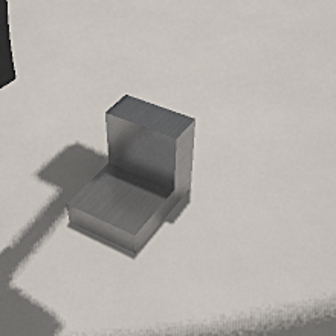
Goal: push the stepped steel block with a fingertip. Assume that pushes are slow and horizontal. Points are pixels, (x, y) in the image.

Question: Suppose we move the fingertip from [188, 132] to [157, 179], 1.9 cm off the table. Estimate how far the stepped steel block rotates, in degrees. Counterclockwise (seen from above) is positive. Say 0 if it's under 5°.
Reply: -17
